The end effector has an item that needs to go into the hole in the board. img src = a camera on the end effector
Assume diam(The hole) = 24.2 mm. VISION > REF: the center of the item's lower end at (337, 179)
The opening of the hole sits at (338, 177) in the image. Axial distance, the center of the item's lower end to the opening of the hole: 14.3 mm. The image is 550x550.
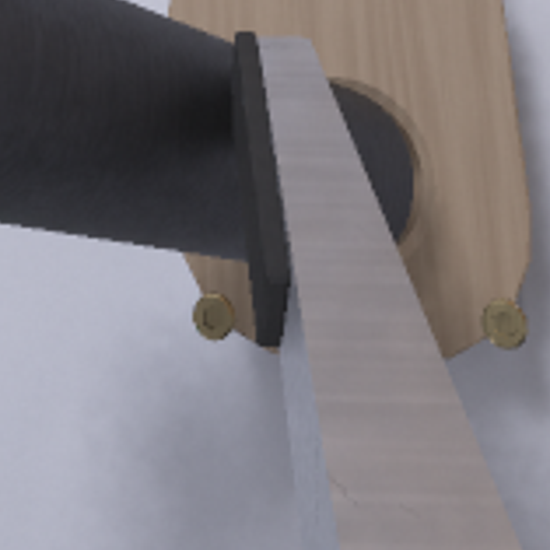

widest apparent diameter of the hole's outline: 181 px
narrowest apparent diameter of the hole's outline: 160 px
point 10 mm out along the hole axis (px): (330, 179)
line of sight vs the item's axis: 26°
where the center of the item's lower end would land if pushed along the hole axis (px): (349, 176)
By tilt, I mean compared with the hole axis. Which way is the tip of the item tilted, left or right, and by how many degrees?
Right, 18 degrees
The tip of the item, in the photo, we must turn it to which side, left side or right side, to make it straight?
left
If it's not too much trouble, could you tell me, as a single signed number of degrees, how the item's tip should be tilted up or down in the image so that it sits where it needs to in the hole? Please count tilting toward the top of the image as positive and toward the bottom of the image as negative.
+8°
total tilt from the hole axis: 19°
